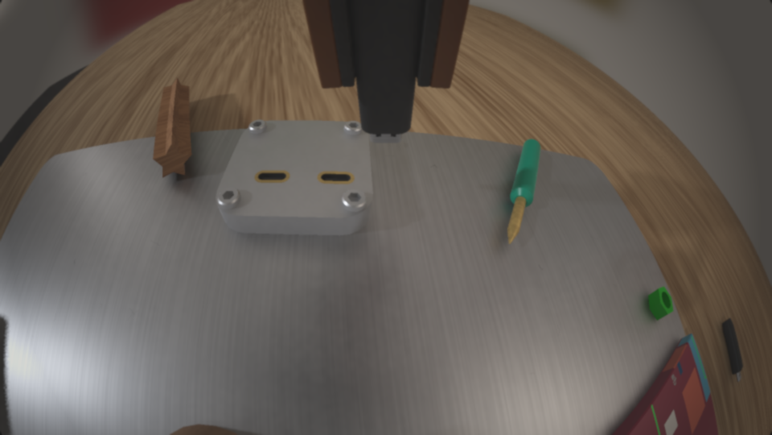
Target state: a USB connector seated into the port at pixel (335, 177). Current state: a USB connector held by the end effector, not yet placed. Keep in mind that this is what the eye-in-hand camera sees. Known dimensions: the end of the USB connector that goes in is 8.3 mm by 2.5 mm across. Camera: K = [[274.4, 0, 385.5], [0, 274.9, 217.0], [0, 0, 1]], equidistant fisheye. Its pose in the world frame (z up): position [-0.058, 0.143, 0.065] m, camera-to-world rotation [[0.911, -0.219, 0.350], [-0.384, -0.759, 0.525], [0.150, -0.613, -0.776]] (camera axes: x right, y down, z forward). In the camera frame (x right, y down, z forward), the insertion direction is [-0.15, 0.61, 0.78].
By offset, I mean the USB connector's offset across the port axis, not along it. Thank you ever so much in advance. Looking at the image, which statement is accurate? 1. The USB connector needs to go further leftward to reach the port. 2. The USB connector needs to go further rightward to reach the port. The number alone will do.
1
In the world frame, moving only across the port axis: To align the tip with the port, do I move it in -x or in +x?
-x
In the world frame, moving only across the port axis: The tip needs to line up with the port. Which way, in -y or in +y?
+y
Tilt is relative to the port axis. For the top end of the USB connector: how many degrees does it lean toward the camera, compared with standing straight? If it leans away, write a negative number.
+16°
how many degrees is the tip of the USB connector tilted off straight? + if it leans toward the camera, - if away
-16°
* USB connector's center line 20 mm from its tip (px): (385, 80)
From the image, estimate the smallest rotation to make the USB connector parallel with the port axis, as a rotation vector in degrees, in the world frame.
[-12, 14, 0]
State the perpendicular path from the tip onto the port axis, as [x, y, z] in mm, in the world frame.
[-12.0, 4.2, 0.0]
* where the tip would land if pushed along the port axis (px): (378, 179)
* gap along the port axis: 15.0 mm
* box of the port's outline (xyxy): [320, 173, 350, 181]
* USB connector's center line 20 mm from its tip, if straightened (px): (399, 69)
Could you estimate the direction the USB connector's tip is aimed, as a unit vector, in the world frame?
[0.24, 0.20, -0.95]
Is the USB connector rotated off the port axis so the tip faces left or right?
right
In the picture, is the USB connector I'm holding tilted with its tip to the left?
No
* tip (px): (385, 139)
